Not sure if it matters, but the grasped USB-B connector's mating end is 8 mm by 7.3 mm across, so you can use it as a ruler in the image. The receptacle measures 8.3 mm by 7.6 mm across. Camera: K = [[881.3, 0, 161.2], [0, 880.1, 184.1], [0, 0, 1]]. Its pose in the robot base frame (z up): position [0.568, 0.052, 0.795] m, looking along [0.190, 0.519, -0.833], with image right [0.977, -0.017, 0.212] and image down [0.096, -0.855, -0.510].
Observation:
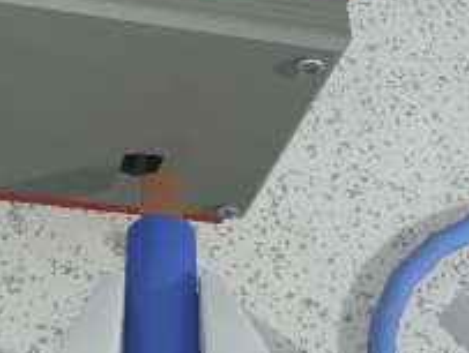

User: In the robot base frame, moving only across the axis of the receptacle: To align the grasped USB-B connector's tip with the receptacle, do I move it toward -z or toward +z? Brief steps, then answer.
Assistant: Move to the right ≈ -3.8 mm, along [0.98, -0.02, 0.20]
Move further from the camera ≈ 1.1 mm, along [0.20, 0.00, -0.98]
z: -3.8 × 0.2 + 1.1 × -0.98 = -1.8 mm
So: -z
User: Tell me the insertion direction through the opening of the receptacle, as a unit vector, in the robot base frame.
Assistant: [0.02, 1.00, 0.00]
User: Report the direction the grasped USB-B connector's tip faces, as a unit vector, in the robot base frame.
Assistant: [0.04, 0.99, -0.15]
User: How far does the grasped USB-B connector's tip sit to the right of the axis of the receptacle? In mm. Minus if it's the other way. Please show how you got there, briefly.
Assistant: Tip at (160, 184), receptacle at (140, 165)
Gap along the axis ≈ 5.0 mm
Pushed straight in, it lands at (160, 162)
Its miss has a component of 19.7 px to the right
Scale that way ≈ 5.18 px/mm
Offset = 19.7 / 5.18 = 3.8 mm
So: 3.8
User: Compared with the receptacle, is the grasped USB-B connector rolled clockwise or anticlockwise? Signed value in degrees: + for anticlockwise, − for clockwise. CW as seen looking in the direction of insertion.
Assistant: 5
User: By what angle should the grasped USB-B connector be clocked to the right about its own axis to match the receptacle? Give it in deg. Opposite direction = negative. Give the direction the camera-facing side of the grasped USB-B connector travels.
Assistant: 5
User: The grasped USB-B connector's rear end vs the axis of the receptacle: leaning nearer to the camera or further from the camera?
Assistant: Nearer
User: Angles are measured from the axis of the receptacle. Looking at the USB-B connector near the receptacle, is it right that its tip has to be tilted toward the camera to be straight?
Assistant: Yes
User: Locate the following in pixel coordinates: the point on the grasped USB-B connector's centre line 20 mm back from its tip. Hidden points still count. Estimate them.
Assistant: (161, 271)
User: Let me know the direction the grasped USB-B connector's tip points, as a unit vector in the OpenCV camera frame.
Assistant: [-0.01, -0.76, 0.65]
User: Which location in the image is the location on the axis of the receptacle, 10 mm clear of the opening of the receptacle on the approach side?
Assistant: (139, 210)
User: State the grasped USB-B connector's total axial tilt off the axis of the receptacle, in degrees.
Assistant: 9
